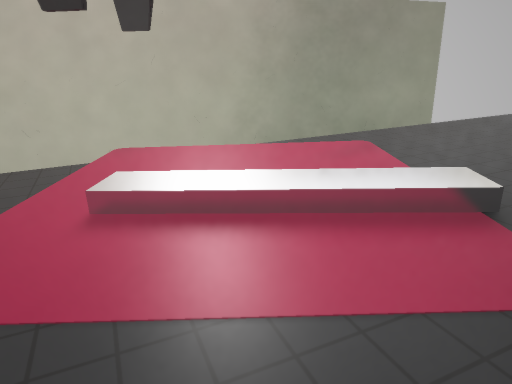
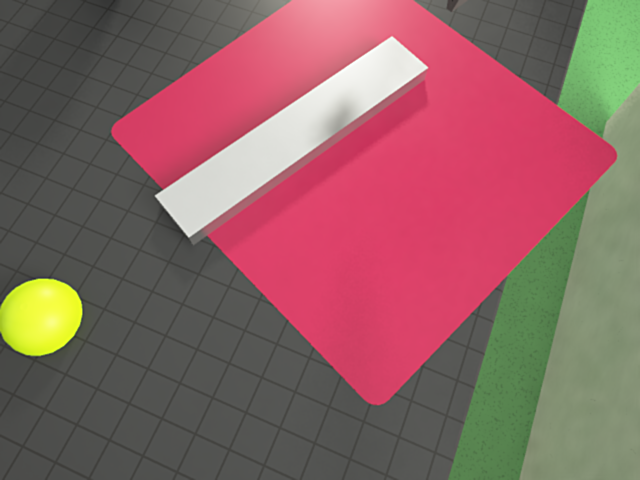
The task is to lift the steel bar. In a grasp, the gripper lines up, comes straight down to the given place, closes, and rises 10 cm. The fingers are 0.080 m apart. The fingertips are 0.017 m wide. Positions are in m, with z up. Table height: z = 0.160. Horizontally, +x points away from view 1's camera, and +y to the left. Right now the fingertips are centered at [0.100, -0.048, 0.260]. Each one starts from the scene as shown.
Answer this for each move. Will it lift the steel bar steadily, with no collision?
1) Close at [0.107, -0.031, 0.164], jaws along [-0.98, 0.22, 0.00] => No.
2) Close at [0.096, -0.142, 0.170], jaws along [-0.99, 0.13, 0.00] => Yes.
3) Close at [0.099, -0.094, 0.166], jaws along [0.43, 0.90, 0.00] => No.
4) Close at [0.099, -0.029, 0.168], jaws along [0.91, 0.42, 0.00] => No.
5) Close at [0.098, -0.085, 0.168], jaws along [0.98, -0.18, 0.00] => No.
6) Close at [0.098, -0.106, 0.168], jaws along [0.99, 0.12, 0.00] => No.
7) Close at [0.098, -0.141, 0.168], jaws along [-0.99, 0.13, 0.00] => Yes.
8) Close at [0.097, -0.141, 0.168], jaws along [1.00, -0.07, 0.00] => Yes.
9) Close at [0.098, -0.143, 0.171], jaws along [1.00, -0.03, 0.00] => Yes.
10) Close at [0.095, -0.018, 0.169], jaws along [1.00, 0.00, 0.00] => No.
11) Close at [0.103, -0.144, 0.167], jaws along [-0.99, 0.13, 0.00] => Yes.
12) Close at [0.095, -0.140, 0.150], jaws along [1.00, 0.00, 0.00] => No.
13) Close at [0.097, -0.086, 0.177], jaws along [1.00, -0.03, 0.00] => No.
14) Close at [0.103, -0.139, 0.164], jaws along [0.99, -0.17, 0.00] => Yes.
